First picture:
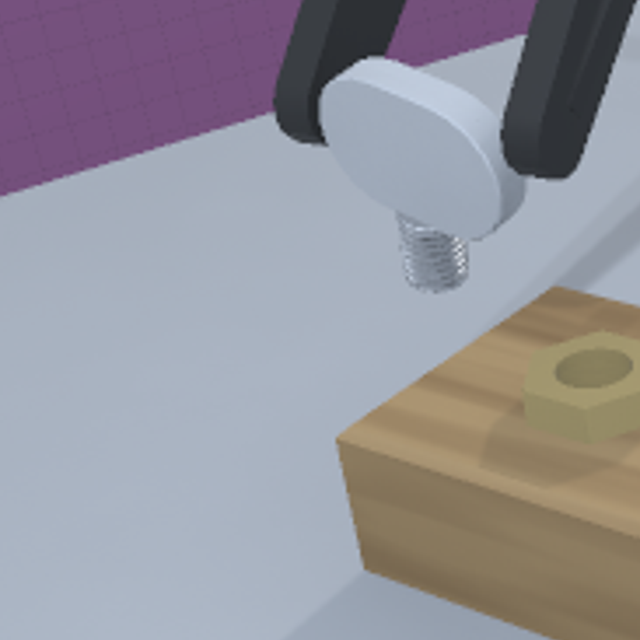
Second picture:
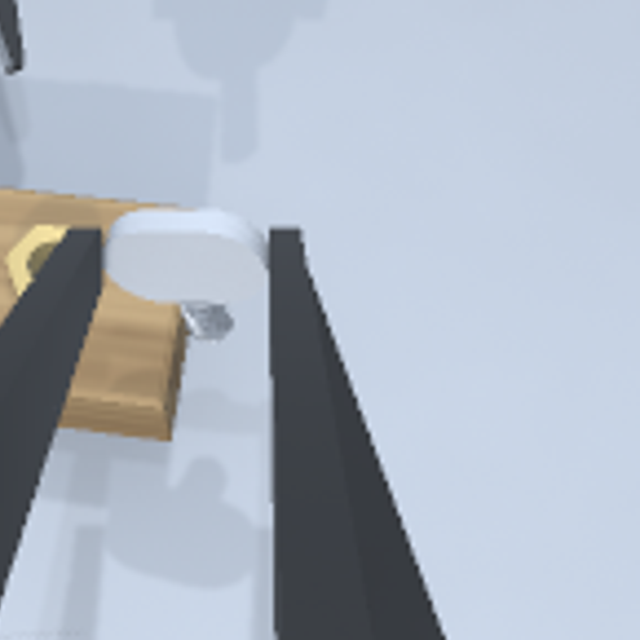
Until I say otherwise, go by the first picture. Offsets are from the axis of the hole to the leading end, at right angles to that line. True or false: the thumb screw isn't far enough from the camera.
False
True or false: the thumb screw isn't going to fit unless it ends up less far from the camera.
True
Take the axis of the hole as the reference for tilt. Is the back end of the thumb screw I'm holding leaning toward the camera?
Yes.
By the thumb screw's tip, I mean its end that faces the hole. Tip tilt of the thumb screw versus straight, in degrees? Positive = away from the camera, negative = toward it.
+15°
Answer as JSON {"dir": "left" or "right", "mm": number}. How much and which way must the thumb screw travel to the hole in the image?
{"dir": "right", "mm": 16}
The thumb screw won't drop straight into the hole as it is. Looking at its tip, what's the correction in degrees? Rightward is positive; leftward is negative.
+2°
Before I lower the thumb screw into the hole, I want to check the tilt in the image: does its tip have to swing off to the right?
Yes
